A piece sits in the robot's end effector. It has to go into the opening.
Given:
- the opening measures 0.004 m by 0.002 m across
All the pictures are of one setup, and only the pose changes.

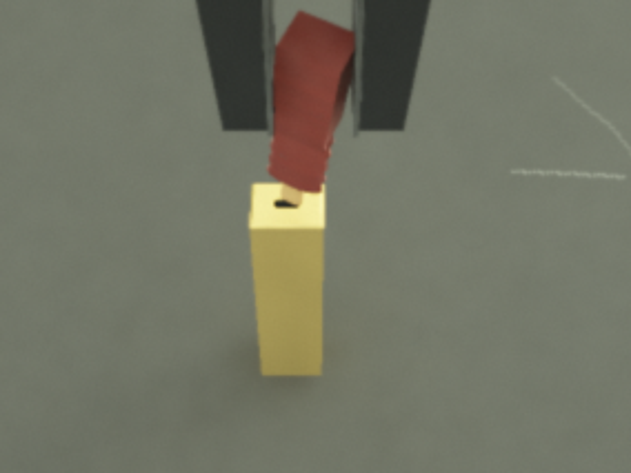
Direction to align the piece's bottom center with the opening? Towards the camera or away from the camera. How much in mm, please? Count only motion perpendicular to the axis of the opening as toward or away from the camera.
away, 1 mm
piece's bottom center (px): [291, 197]
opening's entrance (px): [286, 203]

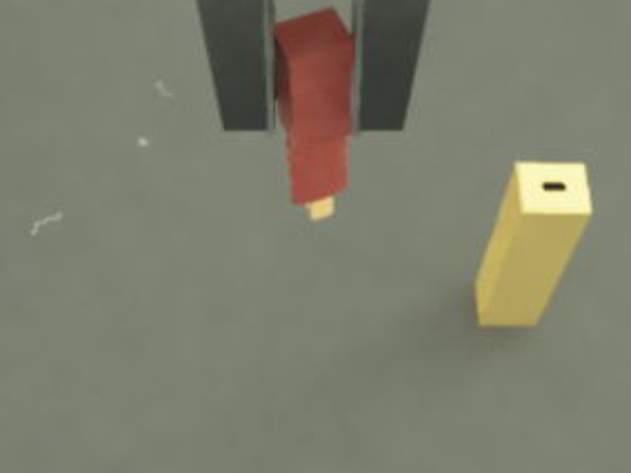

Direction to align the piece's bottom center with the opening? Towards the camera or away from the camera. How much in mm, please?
away, 14 mm
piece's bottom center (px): [320, 213]
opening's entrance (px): [553, 186]

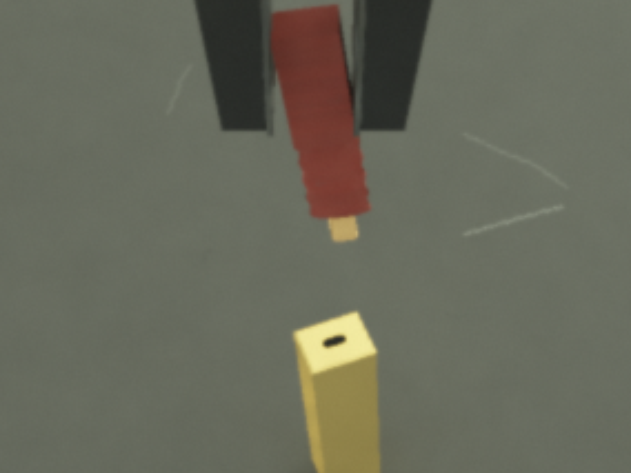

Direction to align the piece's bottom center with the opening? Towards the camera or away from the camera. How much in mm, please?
towards, 1 mm
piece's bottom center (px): [345, 236]
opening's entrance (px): [334, 341]

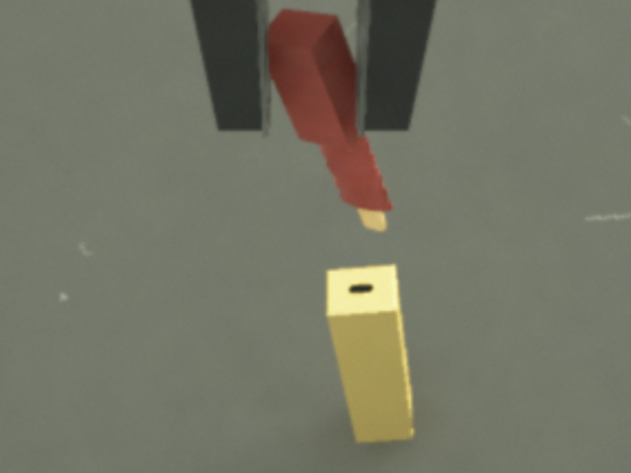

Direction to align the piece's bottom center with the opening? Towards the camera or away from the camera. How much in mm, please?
away, 2 mm
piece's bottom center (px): [375, 225]
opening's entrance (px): [360, 288]

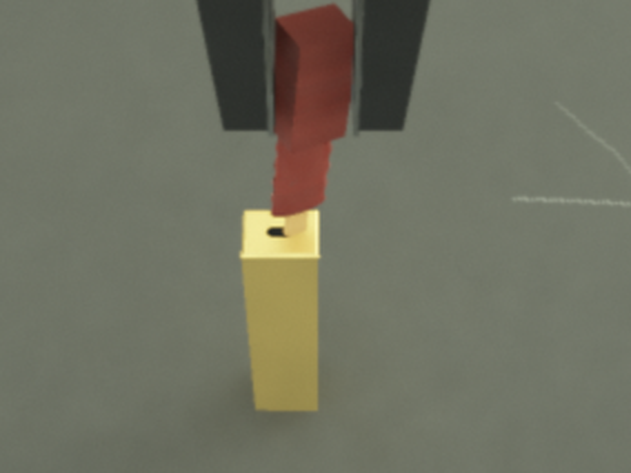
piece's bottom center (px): [295, 230]
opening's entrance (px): [280, 231]

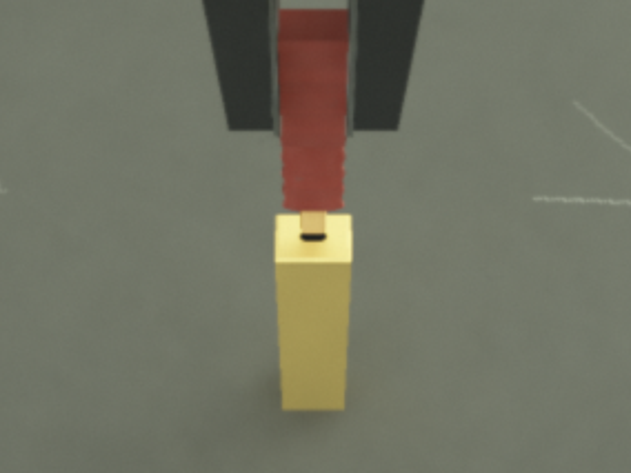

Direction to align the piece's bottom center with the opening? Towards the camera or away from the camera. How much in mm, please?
0 mm
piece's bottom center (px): [313, 229]
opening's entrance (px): [313, 236]

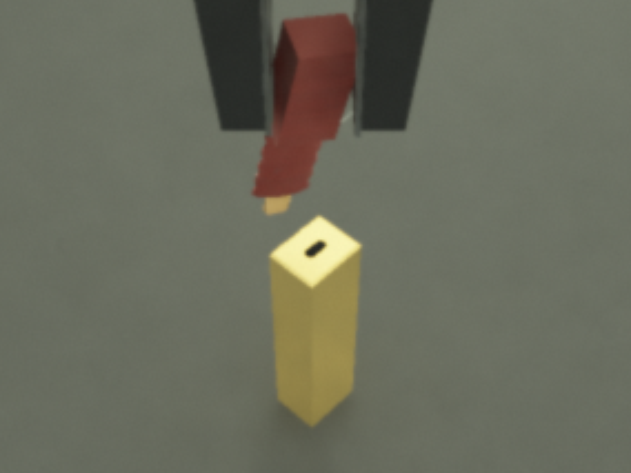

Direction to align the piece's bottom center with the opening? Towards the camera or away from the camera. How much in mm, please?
towards, 1 mm
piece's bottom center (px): [275, 208]
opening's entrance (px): [315, 249]

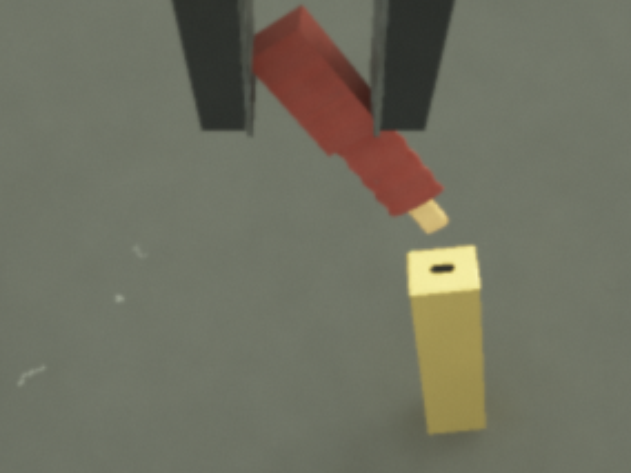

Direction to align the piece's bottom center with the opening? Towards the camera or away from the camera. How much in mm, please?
away, 7 mm
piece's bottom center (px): [436, 225]
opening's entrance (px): [442, 268]
